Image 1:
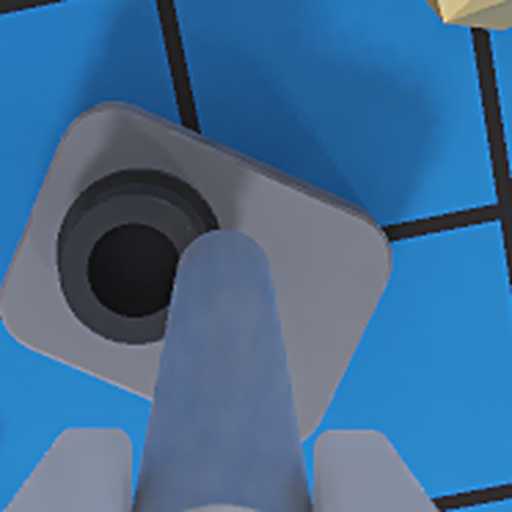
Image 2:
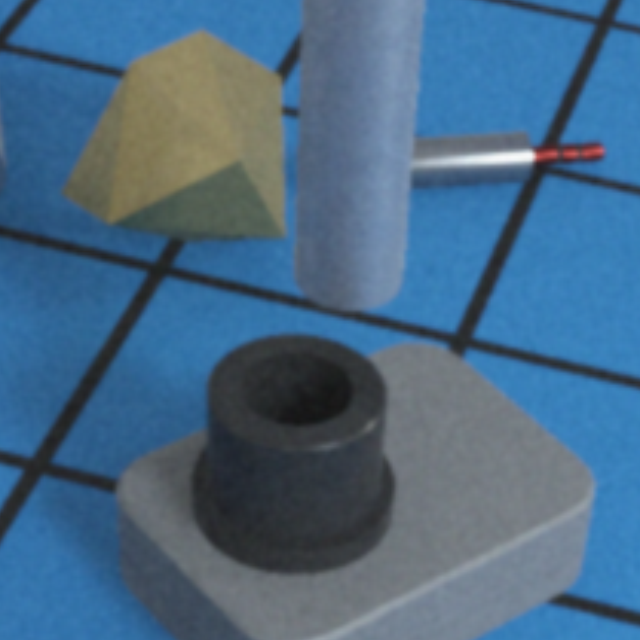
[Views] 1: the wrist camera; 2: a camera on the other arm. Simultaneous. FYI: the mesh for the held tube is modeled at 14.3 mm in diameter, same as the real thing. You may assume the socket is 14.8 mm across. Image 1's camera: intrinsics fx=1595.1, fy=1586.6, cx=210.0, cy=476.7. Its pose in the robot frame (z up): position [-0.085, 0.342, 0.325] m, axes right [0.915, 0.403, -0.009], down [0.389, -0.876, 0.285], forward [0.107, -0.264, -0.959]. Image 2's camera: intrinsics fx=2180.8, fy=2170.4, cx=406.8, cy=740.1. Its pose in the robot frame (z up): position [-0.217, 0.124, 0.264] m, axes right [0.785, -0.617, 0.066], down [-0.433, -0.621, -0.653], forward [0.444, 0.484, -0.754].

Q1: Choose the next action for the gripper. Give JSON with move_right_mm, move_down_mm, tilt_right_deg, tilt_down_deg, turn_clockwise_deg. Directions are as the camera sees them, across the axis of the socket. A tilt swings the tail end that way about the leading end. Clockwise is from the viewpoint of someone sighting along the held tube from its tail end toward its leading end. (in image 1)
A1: {"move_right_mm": -13.9, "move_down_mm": 0.5, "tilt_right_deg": 0, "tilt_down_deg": 0, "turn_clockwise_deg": 0}

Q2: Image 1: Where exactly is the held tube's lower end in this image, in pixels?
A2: (224, 277)

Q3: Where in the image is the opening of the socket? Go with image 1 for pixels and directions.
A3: (134, 270)

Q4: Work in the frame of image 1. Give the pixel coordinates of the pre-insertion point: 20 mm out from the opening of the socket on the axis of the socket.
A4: (126, 293)

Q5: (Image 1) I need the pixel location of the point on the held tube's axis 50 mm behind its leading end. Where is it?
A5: (223, 344)

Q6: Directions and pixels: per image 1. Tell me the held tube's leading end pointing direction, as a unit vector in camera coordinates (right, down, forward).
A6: [0.01, -0.28, 0.96]

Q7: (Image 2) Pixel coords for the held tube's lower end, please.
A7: (348, 276)

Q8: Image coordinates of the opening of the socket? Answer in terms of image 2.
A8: (297, 388)

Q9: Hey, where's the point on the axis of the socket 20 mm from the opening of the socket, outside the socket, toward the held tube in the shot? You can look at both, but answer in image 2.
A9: (301, 264)

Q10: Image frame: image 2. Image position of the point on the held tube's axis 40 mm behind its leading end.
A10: (363, 1)

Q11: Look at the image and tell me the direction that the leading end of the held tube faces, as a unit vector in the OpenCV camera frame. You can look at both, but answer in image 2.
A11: [-0.06, 0.65, 0.75]

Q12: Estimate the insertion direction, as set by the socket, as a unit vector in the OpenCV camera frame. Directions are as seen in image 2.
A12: [-0.07, 0.65, 0.75]

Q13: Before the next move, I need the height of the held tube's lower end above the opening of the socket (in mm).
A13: 9 mm

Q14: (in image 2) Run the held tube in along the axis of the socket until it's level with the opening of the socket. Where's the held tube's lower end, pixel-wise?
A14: (345, 331)

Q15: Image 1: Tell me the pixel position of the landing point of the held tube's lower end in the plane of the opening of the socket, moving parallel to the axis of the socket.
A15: (224, 267)
